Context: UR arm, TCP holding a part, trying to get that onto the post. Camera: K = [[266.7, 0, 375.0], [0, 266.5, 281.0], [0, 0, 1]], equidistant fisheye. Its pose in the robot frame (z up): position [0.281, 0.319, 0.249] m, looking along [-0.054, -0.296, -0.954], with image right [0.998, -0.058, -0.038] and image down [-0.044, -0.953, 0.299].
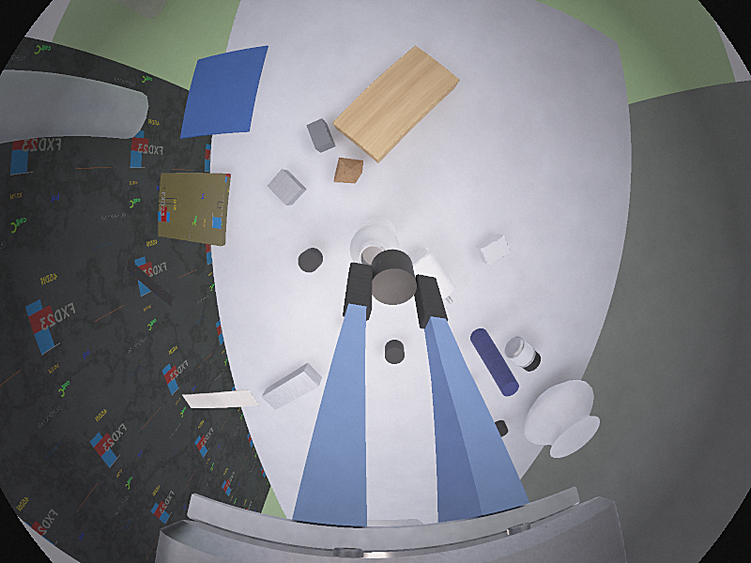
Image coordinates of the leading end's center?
(391, 267)
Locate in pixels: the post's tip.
(372, 258)
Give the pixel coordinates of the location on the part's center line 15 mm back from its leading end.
(393, 285)
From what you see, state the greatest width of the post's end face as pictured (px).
30 px
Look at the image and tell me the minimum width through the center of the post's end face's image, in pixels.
29 px
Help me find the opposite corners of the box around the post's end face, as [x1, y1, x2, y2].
[358, 243, 387, 272]
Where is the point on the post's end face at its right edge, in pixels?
(387, 258)
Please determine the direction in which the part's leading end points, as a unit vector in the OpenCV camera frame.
[0.00, -0.60, 0.80]
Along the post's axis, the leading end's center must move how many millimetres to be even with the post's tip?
Hard to tell from nearly end-on: roughly 5 to 20 mm. A look from the side would settle it.
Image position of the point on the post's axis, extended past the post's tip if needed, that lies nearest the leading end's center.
(371, 262)
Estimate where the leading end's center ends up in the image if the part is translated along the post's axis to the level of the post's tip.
(391, 262)
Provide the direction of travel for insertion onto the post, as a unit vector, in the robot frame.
[0.00, 0.00, -1.00]
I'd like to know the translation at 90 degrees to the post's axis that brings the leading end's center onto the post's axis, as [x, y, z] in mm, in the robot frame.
[-9.7, 2.9, 0.0]
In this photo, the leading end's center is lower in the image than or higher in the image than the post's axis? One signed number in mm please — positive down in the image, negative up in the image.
2
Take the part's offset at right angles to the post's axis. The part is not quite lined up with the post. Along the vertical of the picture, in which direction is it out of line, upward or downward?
Downward
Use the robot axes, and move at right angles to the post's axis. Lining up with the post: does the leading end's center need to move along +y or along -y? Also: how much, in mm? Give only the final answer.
+y, 3 mm
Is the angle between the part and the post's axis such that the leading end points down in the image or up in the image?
Up
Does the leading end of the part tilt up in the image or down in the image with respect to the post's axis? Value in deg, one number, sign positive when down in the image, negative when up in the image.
-20
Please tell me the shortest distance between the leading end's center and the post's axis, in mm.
10 mm
